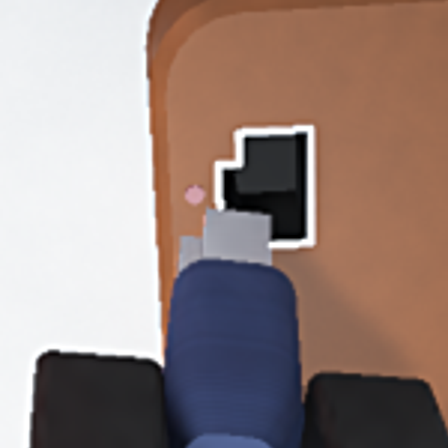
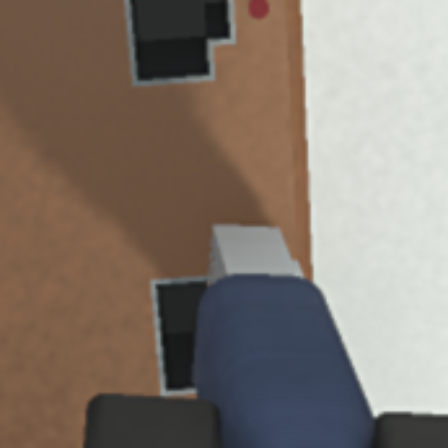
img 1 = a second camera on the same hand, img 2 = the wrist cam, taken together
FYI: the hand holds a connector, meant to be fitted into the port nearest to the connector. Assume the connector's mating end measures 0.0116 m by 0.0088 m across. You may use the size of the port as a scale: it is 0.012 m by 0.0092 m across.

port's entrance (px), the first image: [276, 188]
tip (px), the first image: [231, 262]
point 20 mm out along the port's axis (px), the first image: [295, 265]
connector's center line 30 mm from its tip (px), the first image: [228, 395]
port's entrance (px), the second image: [194, 336]
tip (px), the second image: [240, 280]
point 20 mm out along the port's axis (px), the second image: [198, 422]
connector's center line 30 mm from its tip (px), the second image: [281, 413]
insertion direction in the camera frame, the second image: [-0.03, -0.50, 0.86]
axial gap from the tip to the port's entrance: 2.8 mm
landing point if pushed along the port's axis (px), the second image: [239, 270]
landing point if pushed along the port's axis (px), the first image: [229, 252]
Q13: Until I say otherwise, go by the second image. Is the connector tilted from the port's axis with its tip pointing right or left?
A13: left
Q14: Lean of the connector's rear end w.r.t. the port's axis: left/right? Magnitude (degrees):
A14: right, 4.3°
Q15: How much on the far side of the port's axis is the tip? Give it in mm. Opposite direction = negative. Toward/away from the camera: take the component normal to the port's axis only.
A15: -6.8
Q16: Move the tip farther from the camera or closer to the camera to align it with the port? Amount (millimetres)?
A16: farther, 6.8 mm
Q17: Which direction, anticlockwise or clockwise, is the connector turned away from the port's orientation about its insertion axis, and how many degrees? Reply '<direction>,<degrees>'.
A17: clockwise,8.7
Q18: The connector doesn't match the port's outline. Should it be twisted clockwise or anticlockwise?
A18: anticlockwise
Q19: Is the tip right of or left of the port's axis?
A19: right
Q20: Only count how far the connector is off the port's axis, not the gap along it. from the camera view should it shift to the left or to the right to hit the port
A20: to the left
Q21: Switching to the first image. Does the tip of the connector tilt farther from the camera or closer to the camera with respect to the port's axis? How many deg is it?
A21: farther, 1.0°
